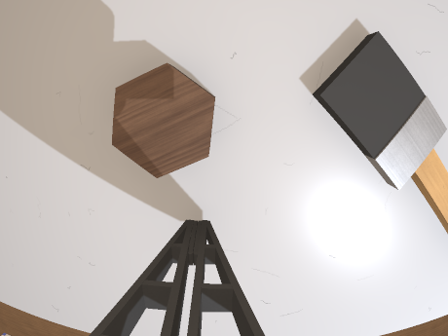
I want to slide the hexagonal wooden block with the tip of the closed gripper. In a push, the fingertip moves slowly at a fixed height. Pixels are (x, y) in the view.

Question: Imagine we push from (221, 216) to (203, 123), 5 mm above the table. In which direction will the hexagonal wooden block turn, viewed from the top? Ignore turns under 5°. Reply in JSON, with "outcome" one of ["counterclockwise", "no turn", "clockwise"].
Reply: {"outcome": "counterclockwise"}
